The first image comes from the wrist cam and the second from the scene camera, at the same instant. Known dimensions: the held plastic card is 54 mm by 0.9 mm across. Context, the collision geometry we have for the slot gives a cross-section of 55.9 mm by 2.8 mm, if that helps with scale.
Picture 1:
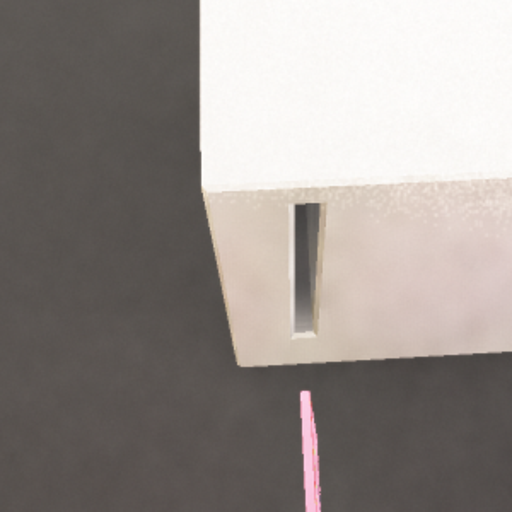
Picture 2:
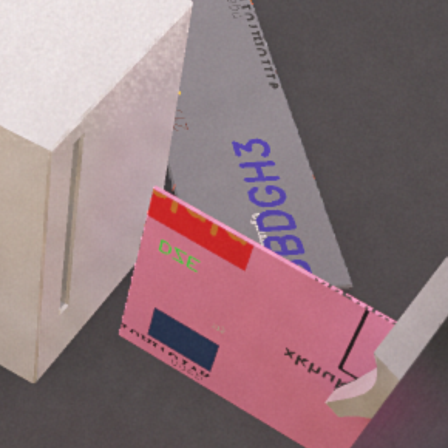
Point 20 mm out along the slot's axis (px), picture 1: (314, 445)
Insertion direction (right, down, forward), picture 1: [-0.07, -0.88, 0.48]
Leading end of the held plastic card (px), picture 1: (310, 418)
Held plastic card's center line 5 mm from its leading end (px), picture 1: (312, 462)
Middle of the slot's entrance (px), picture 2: (70, 230)
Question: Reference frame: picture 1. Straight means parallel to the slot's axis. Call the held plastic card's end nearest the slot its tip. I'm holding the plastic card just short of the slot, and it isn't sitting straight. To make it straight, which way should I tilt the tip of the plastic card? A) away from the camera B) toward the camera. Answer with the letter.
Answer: A
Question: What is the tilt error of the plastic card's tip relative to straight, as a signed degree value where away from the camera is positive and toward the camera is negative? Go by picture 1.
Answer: -4°
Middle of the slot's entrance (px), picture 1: (305, 282)
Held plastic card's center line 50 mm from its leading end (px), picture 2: (339, 384)
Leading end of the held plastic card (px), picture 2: (135, 265)
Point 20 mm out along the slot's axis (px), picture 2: (148, 271)
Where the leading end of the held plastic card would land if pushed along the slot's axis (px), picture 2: (70, 230)
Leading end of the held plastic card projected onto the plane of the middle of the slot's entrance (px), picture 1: (303, 282)
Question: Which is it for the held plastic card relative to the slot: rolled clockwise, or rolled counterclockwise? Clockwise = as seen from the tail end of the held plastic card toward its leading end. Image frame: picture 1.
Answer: Counterclockwise
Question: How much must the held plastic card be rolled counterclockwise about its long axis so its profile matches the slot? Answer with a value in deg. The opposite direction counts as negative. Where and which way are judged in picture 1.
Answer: -2
